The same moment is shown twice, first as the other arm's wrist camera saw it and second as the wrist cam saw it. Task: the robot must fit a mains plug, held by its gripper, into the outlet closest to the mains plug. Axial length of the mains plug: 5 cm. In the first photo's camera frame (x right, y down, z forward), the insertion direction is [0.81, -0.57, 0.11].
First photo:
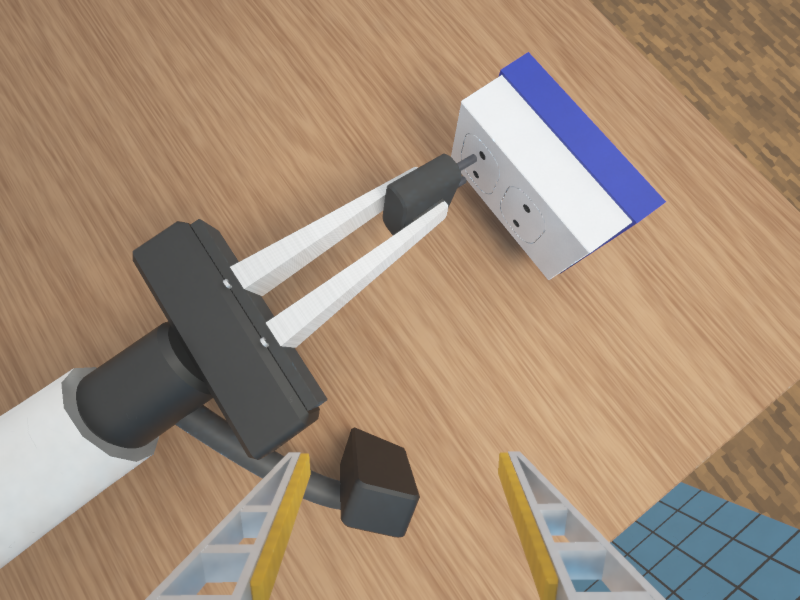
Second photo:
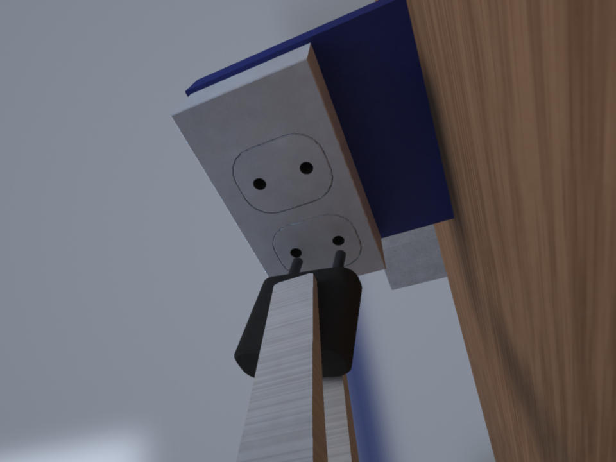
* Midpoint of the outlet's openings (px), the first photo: (479, 165)
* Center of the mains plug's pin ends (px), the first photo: (469, 169)
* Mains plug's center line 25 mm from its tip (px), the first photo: (432, 190)
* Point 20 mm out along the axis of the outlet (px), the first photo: (448, 185)
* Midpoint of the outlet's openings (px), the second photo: (316, 246)
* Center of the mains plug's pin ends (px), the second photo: (319, 256)
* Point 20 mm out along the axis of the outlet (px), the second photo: (315, 279)
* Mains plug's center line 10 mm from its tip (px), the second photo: (314, 273)
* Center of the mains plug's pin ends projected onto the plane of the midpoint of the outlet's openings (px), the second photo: (319, 249)
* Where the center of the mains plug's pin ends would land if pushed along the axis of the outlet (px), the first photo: (477, 163)
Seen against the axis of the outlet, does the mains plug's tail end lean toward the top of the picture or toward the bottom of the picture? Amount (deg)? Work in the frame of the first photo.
Up, 3°
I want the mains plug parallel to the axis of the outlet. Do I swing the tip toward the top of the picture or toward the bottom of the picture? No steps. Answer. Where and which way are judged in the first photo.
Up
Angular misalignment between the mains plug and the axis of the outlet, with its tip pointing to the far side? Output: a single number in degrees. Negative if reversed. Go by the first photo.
9
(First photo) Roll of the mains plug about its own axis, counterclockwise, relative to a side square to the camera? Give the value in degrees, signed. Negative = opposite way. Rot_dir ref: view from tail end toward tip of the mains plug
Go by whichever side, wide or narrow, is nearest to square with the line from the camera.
21
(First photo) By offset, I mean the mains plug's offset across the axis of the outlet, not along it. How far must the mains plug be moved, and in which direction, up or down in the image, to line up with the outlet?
1 mm down
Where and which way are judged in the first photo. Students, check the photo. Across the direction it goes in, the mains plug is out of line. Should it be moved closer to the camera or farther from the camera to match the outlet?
Closer
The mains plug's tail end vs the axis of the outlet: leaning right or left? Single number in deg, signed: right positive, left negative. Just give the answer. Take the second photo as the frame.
-9
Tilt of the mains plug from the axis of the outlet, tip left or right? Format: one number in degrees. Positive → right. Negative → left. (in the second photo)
9
